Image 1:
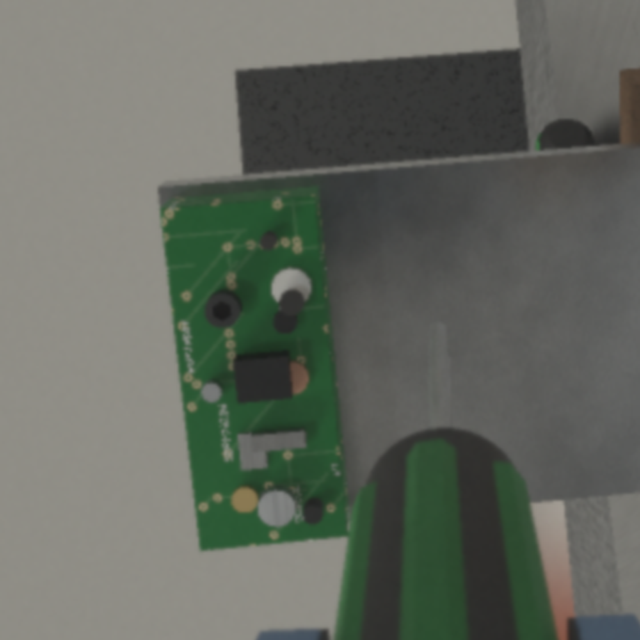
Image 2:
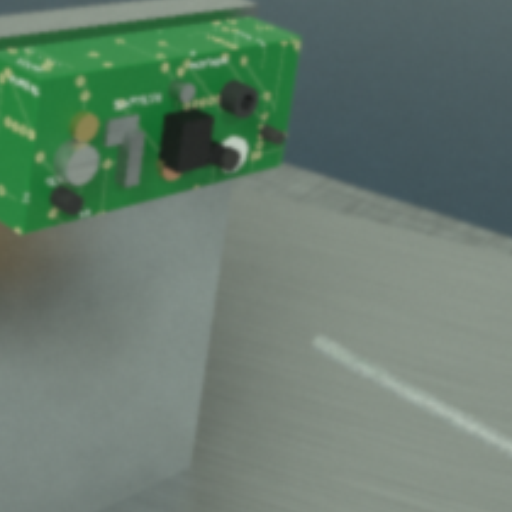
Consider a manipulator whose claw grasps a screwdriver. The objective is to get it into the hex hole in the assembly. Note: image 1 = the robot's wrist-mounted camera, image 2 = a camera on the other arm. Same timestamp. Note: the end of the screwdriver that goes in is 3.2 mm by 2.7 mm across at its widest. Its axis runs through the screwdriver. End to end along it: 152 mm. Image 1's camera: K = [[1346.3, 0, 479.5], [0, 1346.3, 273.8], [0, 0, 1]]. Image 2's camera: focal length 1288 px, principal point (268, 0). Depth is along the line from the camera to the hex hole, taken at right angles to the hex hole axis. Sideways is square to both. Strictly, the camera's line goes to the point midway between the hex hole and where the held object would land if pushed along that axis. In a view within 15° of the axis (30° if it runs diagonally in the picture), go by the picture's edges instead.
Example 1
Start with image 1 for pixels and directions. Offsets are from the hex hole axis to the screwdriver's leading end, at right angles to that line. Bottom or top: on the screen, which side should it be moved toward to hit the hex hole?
bottom
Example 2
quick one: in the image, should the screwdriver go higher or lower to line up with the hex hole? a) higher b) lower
b
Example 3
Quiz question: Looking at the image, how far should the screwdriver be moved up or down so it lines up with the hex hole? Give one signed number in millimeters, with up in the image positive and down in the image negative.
-2 mm
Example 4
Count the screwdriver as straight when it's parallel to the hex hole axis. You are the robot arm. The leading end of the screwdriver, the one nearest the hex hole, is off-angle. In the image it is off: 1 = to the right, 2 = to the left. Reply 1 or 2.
1
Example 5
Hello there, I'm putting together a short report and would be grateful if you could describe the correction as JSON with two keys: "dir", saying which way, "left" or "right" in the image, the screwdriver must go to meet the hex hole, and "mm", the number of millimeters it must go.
{"dir": "left", "mm": 40}
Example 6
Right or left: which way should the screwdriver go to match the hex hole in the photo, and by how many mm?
Left, 40 mm
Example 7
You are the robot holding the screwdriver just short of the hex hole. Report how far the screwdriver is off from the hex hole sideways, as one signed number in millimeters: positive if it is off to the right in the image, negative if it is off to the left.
+40 mm
